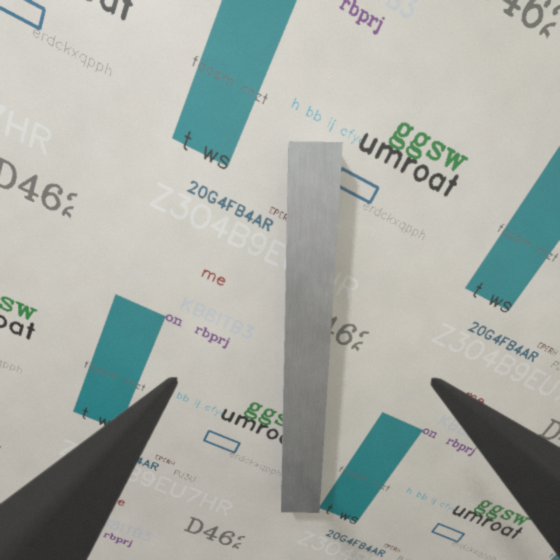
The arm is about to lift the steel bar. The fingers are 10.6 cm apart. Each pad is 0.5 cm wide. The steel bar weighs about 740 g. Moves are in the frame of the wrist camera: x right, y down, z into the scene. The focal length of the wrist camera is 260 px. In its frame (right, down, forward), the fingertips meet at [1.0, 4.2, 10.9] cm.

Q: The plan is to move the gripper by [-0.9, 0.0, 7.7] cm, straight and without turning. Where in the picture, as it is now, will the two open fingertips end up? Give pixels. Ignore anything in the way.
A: [206, 338] and [355, 339]

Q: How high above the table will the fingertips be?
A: -0.7 cm

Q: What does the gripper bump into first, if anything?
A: The table

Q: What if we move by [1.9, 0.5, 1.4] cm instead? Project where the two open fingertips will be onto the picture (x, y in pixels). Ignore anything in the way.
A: [229, 379] and [453, 380]

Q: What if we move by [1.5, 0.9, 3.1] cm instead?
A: [228, 375] and [425, 376]
